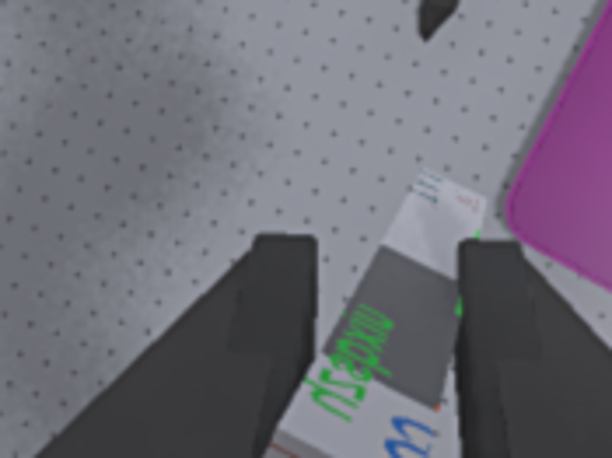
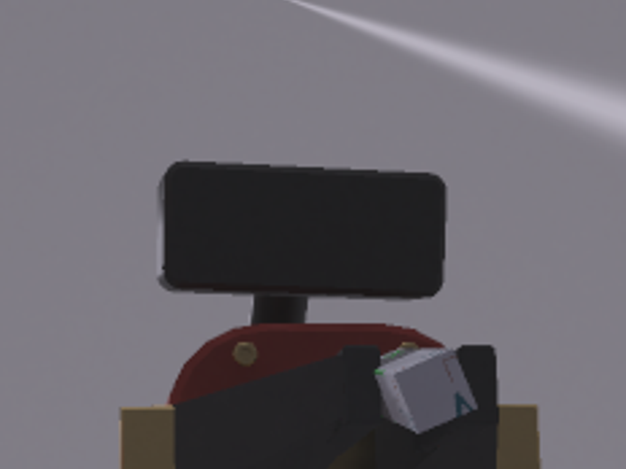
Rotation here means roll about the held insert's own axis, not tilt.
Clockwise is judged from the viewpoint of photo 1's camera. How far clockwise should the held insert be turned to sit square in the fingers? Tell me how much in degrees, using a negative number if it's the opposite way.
-23.2
